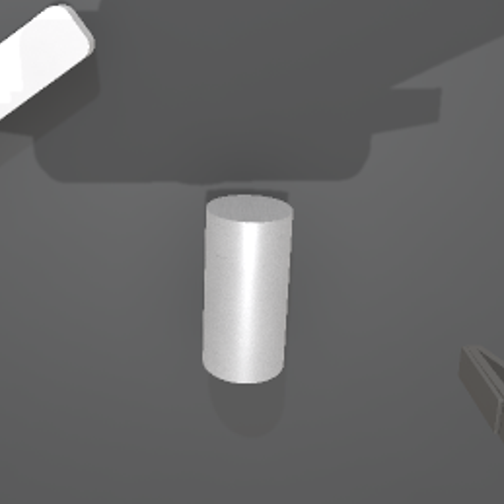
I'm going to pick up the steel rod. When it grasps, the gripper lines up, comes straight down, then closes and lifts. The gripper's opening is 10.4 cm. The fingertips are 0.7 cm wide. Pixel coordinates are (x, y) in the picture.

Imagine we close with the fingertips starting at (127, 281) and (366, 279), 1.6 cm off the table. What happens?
It's held firmly, and lifts cleanly.
